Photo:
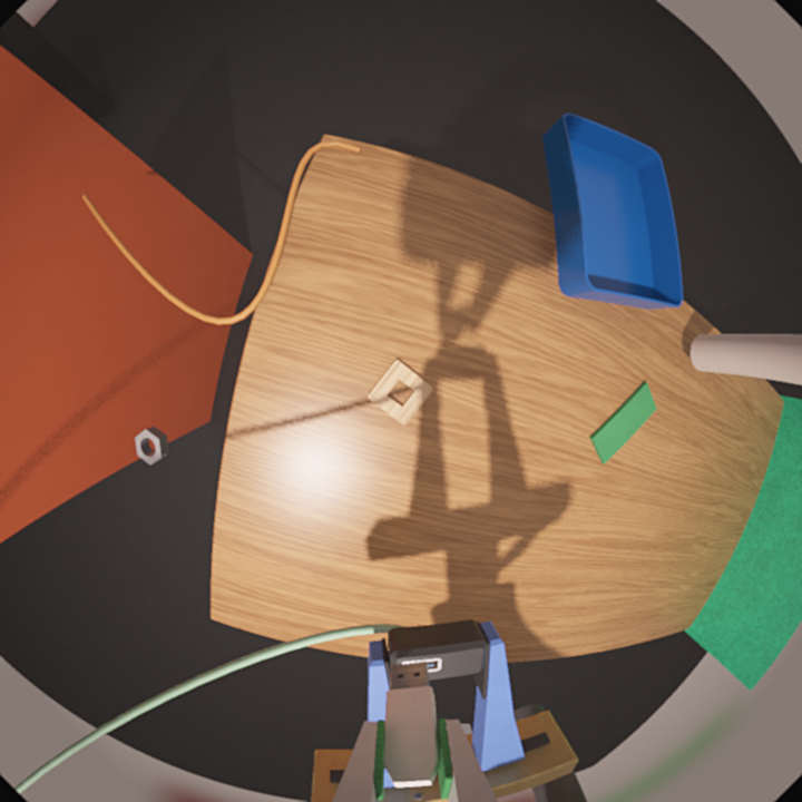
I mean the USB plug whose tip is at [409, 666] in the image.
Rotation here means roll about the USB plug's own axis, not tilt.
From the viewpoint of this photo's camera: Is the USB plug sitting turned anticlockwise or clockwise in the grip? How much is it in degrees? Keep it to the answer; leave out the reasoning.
10.8 degrees anticlockwise

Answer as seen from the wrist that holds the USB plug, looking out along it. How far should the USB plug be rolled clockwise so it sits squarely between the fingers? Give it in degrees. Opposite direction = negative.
10.8

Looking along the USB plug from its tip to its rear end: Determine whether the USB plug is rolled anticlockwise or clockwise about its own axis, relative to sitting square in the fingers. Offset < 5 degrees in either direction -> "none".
Clockwise
